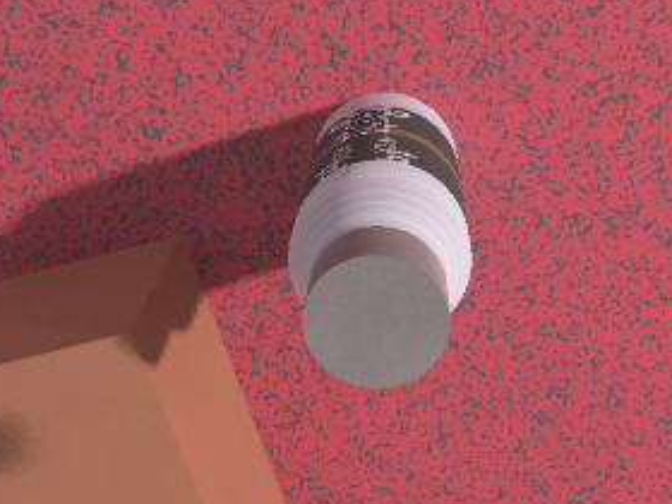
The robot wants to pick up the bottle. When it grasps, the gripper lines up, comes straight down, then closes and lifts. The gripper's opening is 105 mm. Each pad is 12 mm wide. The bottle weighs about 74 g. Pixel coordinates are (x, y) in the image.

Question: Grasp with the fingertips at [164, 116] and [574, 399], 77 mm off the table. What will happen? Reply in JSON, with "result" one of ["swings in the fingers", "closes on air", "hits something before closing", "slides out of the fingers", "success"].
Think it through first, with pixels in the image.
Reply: Way in: clear.
The fingers overlap it by 22 mm from their tips.
Width at the pads: 31 mm
Once gripped, the pads press on it about 25° from head-on.
Weight: about 74 g
Center of mass: [382, 220], 2 mm horizontally from the middle of where it's gripped
The pads can hold that.
Answer: {"result": "success"}
